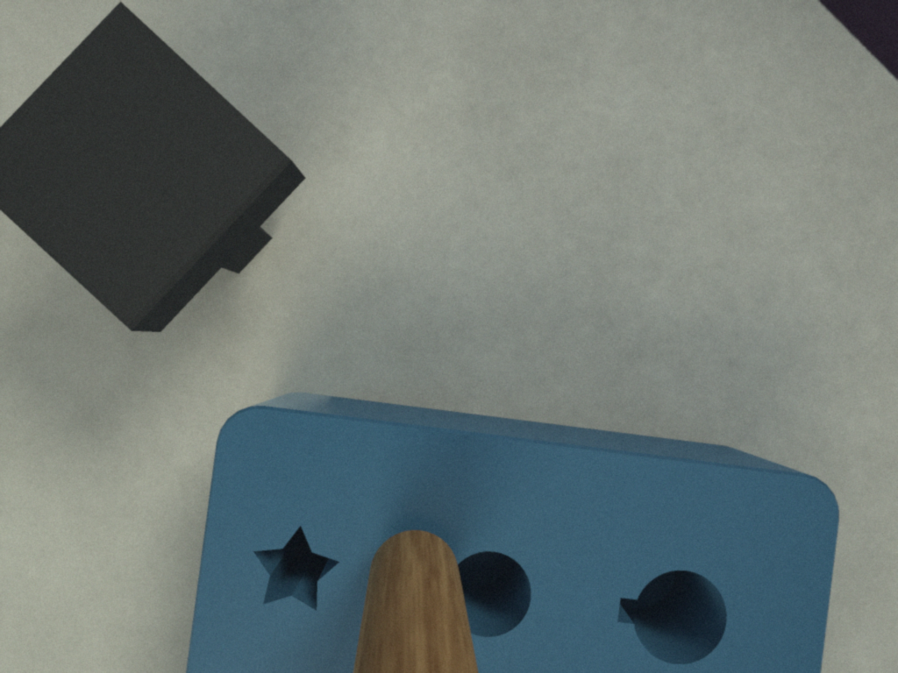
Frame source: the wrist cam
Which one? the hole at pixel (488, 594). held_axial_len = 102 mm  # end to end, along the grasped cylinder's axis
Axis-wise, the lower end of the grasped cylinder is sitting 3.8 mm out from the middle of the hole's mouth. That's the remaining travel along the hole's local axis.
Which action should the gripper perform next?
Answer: Swing the grasped cylinder's rear end 2.1 degrees left, pivoting on its leading end. Move the grasped cylinder 14.8 mm right and 7.4 mm away from the camera. Then push it straight in.
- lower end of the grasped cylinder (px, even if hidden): (414, 570)
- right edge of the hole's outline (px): (531, 590)
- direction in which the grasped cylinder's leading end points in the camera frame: [-0.06, -0.02, 1.00]
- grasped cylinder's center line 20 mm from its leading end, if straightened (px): (410, 610)
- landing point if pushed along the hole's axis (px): (414, 563)
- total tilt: 2.8 degrees
